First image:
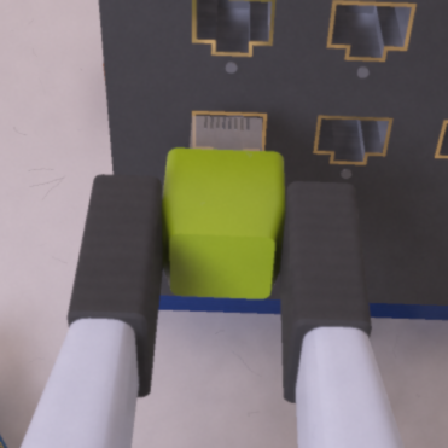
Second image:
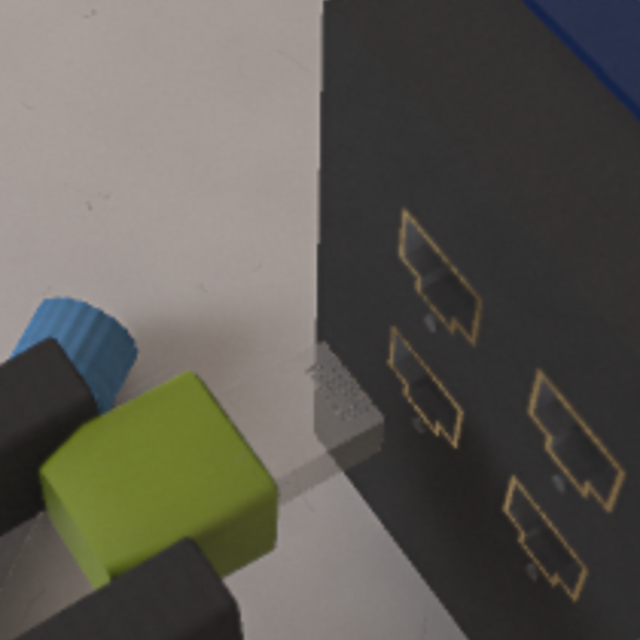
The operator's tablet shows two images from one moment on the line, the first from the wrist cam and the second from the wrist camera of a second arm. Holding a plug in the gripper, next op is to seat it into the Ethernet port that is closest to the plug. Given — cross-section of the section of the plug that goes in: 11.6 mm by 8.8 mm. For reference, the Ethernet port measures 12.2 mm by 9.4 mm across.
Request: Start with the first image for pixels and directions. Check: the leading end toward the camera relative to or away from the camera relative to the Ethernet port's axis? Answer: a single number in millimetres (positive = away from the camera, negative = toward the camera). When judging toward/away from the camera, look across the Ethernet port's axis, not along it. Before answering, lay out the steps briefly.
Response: The first image: leading end at [226, 132], Ethernet port at [228, 131]
The second image: leading end at [353, 394], Ethernet port at [425, 386]
Let g be the gap along the axis, d the offset away from the first image's camera, and s the offset to the right in the first image
s ≈ -0.4 mm
In the first image it looks 0.2 mm out along the axis: 0.58 g + 0.81 d = 0.2
In the second image it looks 7.1 mm out along the axis: 0.94 g + 0.31 d - 0.14 s = 7.1
Solving: g = 9.7 mm, d = -6.7 mm
Final answer: -6.7

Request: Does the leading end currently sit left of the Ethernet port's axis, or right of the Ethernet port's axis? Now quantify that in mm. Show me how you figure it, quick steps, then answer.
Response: Leading end at [226, 132], Ethernet port at [228, 131]
Gap along the axis ≈ 9.7 mm
Pushed straight in, it lands at [227, 100]
Its miss has a component of 2.2 px left
Scale that way ≈ 5.55 px/mm
Offset = 2.2 / 5.55 = 0.4 mm
Final answer: Left, 0.4 mm

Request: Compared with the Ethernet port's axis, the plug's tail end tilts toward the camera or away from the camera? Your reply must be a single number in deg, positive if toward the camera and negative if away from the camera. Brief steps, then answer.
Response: Leading end at [226, 132]
30 mm back along its center line: [222, 248]
If it were straight, that would be at [222, 255]
The difference has a component of 7.0 px toward the camera
At about 5.0 px/mm, that's 7.0 / 5.0 = 1.4 mm
Its tail end leans asin(1.4 / 30) = 3° that way, so its leading end points away from the camera
Final answer: 3
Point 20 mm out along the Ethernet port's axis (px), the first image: [226, 202]
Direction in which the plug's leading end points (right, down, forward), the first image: [0.02, -0.69, 0.72]
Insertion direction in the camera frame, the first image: [0.02, -0.72, 0.69]
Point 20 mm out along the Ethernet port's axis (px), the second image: [276, 472]
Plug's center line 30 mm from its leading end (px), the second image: [112, 525]
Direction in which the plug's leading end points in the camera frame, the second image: [0.84, -0.47, 0.27]
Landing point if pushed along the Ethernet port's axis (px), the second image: [426, 353]
